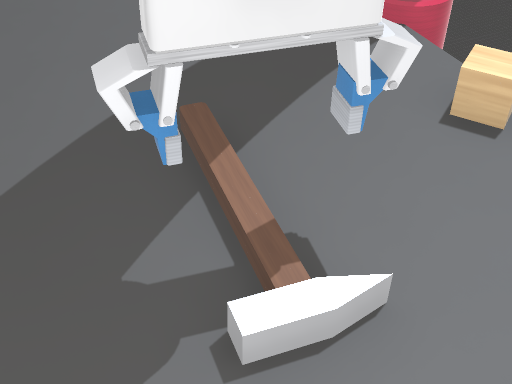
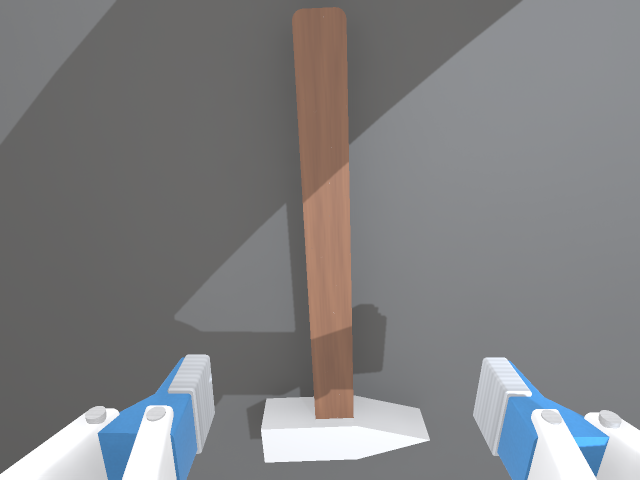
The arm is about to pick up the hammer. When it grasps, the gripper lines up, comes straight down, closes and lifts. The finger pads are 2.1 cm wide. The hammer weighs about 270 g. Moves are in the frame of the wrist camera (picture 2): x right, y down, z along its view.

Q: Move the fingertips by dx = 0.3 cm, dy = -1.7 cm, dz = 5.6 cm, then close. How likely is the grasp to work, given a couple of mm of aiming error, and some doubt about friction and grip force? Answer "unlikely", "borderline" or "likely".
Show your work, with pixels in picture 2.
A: Open fingertips: (251, 303) and (435, 305)
Their height above the table: 0.9 cm
Way in: clear.
The fingers overlap it by 0.8 cm from their tips.
Width at the pads: 1.9 cm
Once gripped, the pads press on it head-on.
Weight: about 270 g
Center of mass: (329, 407), 5.9 cm horizontally from the middle of where it's gripped
The pads can hold that.
Answer: likely

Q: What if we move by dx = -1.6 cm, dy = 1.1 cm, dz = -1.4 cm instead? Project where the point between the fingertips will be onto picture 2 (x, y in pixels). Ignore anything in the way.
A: (295, 442)

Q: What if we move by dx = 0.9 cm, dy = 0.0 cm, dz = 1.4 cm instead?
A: (366, 371)

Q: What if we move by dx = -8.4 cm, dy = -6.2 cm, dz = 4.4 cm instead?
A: (148, 208)

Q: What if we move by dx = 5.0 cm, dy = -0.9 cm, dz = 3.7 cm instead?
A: (458, 331)

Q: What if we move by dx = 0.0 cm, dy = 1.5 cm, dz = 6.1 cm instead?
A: (337, 369)
